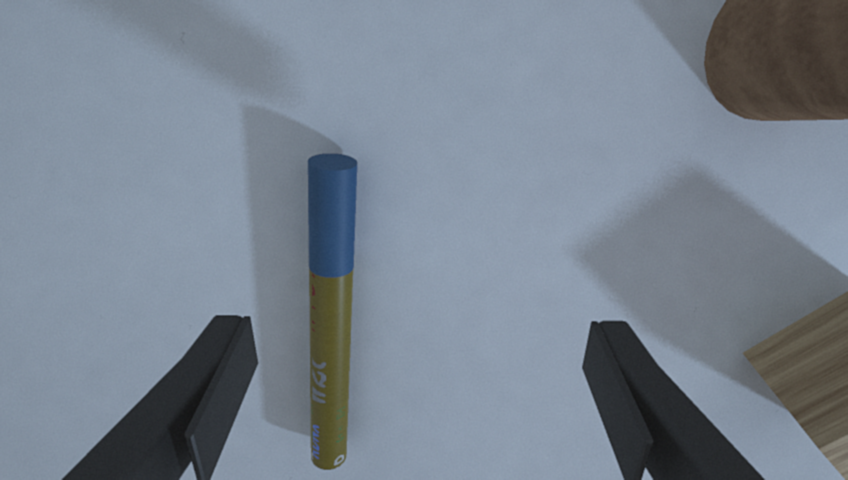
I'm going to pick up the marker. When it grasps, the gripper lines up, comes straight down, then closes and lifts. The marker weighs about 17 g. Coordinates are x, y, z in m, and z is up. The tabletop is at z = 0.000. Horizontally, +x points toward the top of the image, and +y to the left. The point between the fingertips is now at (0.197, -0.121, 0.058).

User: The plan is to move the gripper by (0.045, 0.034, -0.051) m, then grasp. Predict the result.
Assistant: The fingers miss it, and close on air.

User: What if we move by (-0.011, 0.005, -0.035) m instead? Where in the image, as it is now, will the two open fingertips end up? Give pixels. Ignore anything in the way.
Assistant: (274, 299) and (540, 303)

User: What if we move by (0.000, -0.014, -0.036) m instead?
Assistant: (328, 270) and (599, 274)

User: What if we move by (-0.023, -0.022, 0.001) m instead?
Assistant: (342, 404) and (652, 408)

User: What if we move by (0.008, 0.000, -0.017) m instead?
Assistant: (267, 282) and (574, 287)

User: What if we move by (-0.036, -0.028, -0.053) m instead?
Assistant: (378, 326) and (609, 330)

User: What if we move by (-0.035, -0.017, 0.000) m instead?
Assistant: (326, 430) and (624, 434)

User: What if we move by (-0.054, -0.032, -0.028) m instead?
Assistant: (385, 406) and (631, 410)

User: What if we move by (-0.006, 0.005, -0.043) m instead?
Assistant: (276, 273) and (535, 277)
